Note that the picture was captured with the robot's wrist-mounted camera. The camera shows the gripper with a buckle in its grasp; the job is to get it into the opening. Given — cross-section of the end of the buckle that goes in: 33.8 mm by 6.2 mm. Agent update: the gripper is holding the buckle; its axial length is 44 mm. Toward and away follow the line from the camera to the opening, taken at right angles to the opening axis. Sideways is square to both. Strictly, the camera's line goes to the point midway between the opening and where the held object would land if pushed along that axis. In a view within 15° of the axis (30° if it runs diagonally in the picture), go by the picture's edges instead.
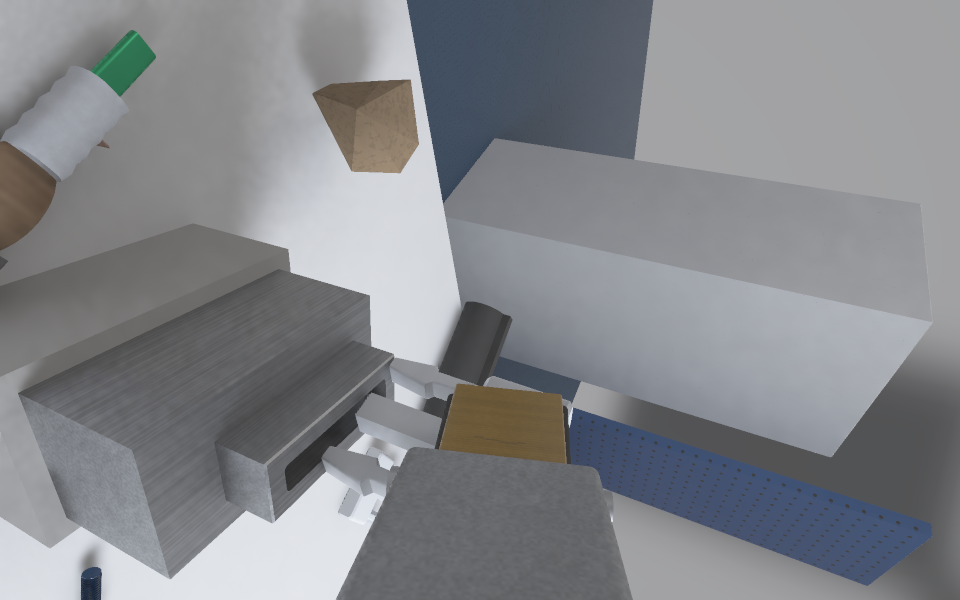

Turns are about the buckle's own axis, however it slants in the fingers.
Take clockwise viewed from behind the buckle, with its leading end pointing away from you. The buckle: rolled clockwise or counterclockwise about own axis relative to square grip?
counterclockwise
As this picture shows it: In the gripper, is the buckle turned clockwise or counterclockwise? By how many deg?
16° counterclockwise
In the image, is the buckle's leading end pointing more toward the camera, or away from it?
away
